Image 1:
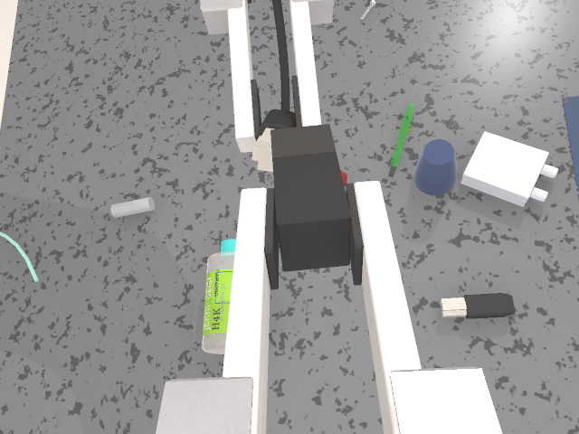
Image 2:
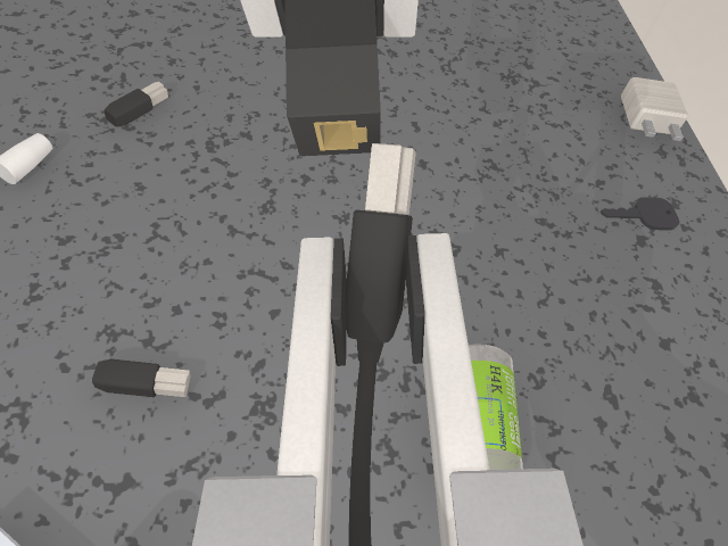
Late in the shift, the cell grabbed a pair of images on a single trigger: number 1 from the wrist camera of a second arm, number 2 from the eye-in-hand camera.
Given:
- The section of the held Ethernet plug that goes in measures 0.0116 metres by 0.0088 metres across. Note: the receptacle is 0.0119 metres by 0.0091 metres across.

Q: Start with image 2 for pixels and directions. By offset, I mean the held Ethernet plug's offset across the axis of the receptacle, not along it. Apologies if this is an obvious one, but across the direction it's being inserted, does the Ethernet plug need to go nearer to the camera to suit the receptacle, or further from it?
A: nearer
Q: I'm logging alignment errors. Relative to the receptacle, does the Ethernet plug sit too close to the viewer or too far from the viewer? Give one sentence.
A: It sits too far from the viewer.
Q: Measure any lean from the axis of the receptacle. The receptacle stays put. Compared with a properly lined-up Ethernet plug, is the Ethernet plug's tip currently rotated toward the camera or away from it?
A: The tip is rotated 18.6° toward the camera.
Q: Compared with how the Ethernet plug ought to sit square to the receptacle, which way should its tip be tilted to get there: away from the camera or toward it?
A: Away from the camera
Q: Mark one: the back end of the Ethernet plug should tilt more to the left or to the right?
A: right
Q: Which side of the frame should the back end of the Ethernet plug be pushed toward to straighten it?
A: Right
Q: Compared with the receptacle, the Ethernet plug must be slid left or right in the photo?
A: Left
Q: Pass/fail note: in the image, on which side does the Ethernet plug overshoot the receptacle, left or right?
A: Right
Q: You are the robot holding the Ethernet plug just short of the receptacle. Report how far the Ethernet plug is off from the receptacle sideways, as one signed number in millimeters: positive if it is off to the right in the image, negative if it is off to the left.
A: +12 mm
